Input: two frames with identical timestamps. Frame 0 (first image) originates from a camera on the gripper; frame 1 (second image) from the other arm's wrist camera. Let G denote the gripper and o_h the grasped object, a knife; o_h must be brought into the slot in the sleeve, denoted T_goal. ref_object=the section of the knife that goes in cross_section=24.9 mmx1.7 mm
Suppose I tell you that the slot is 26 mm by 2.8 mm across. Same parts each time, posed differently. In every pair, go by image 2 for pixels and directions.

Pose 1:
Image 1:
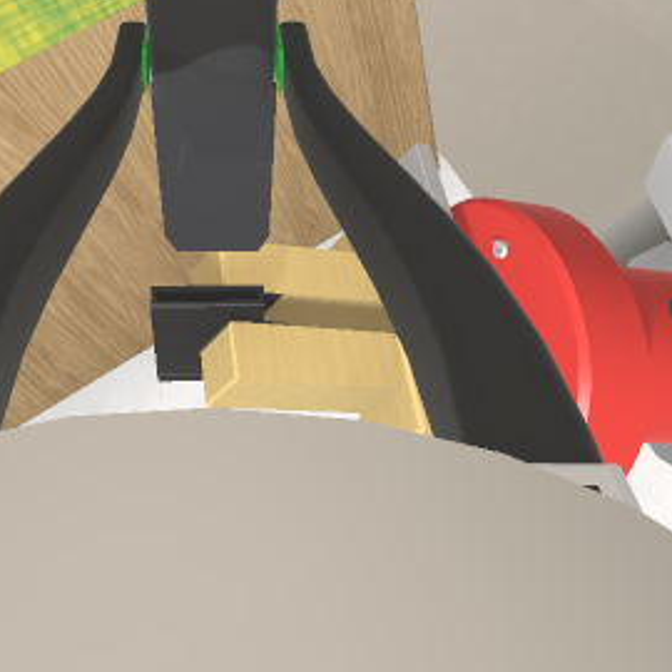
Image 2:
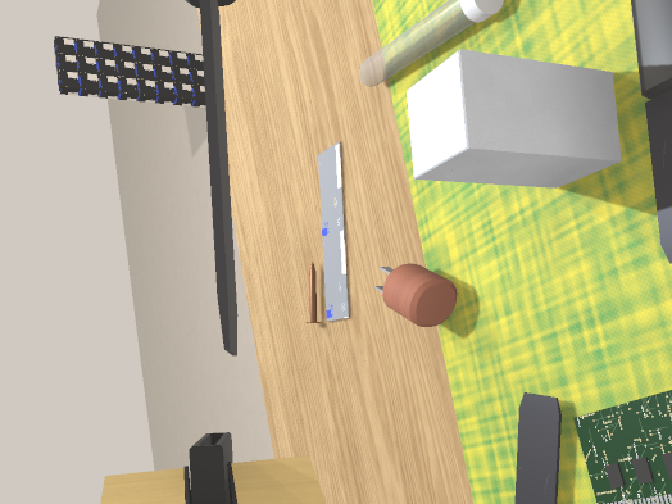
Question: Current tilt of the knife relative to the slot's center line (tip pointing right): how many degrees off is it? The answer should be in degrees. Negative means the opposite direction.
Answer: 0.4
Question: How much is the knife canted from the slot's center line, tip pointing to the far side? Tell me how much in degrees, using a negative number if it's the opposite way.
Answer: -0.6
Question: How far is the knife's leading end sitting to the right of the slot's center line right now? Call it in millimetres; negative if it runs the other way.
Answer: 4.0
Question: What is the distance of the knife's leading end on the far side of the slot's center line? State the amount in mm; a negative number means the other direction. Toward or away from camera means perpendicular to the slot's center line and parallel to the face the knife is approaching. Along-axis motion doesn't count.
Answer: -2.9
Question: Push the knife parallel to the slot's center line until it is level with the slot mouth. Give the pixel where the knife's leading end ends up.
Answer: (235, 438)
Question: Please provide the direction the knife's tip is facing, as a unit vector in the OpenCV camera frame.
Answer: [0.06, 1.00, -0.01]

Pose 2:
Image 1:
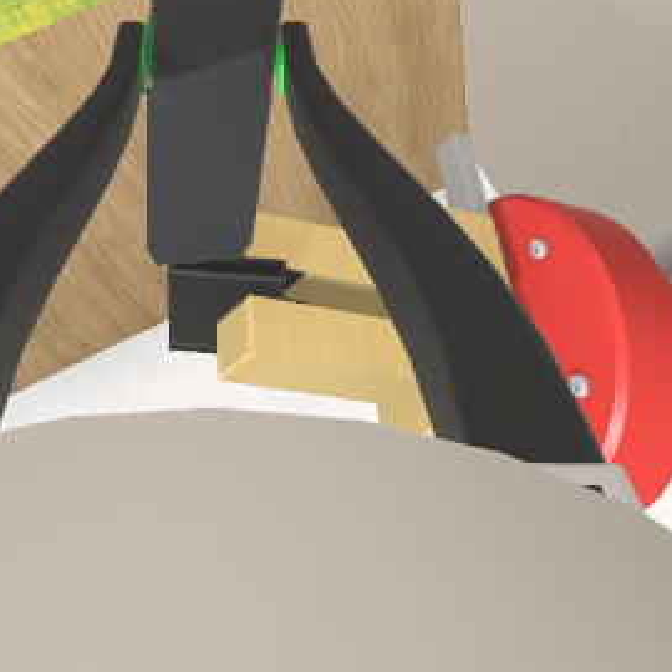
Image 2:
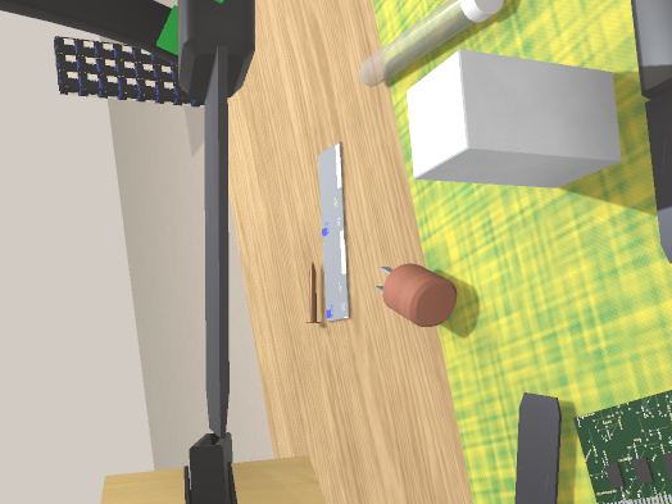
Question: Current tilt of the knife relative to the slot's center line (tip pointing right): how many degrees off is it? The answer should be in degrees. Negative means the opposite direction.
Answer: -2.7
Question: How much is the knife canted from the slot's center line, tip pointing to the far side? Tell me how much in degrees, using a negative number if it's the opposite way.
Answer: 1.5
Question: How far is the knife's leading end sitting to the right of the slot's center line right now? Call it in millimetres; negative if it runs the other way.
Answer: 0.8
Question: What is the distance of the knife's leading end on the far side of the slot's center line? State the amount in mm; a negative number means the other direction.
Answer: 7.0
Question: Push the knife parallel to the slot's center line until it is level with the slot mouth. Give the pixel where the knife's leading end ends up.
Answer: (216, 435)
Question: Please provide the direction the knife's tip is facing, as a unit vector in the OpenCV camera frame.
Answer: [0.00, 1.00, 0.02]
